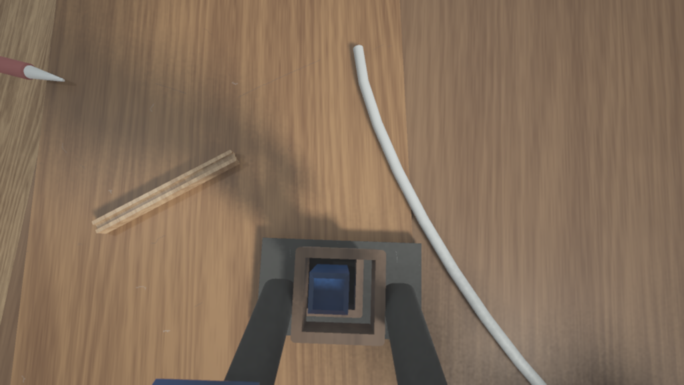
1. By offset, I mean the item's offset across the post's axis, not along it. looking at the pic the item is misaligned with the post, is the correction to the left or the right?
to the left

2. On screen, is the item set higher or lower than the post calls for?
higher

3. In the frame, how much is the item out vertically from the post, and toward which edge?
2 mm, toward the top edge
